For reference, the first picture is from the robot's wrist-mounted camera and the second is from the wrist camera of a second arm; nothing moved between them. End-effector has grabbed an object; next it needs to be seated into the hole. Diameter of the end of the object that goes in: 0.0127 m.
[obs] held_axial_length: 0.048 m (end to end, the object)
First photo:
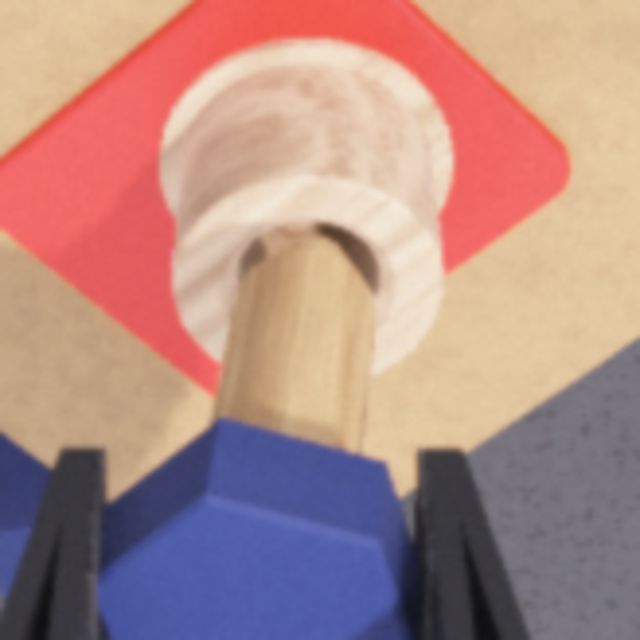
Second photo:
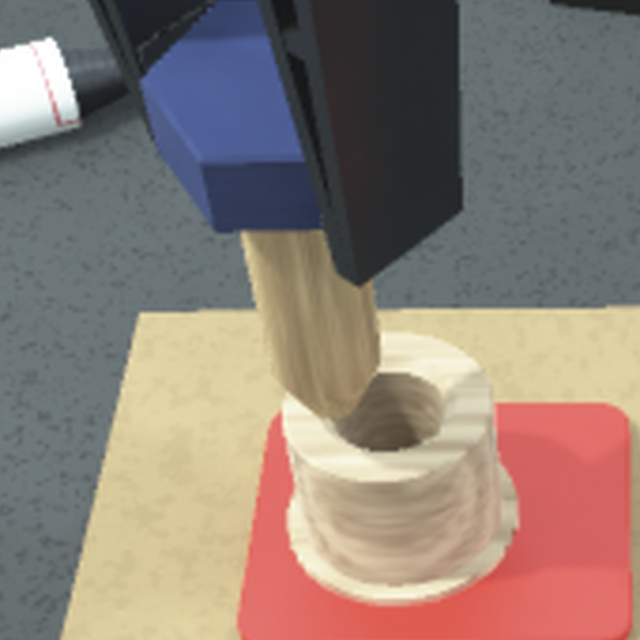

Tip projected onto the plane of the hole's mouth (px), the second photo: [338, 434]

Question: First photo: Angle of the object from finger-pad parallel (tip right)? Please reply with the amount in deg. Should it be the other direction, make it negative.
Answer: 6
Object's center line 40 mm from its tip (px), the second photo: [287, 139]
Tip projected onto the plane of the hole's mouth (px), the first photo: [311, 224]
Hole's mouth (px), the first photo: [308, 288]
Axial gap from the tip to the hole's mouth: 6 mm
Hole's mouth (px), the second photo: [387, 402]
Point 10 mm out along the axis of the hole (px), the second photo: [378, 340]
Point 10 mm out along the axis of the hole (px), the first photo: [309, 357]

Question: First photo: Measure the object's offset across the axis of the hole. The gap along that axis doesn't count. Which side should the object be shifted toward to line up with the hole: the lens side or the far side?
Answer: the far side

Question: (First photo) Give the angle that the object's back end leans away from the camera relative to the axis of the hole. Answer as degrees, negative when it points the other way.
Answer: -4
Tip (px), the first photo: [312, 263]
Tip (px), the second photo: [332, 398]
